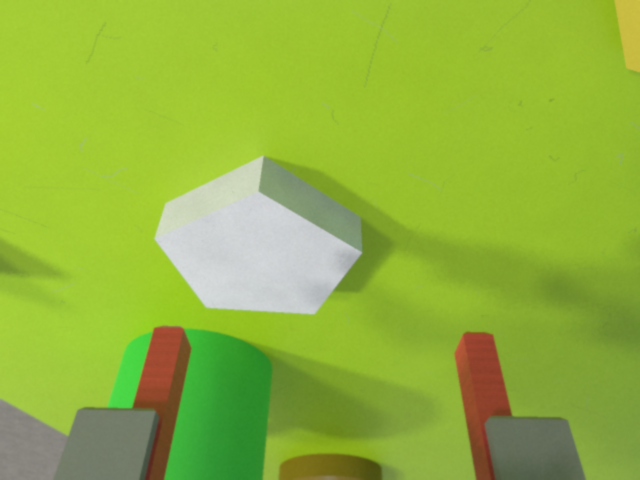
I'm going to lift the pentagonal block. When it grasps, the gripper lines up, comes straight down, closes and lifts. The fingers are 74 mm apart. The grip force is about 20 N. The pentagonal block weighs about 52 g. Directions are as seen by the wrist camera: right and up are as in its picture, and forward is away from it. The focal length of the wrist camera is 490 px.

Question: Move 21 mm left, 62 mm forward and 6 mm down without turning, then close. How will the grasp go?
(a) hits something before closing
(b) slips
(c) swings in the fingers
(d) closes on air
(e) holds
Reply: d

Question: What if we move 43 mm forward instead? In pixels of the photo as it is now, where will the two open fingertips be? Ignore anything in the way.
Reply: [220, 310] and [424, 314]

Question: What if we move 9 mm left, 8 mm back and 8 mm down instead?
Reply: [146, 371] and [432, 377]

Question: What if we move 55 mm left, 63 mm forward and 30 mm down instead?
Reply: [95, 378] and [278, 381]

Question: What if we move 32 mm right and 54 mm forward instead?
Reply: [310, 306] and [502, 310]
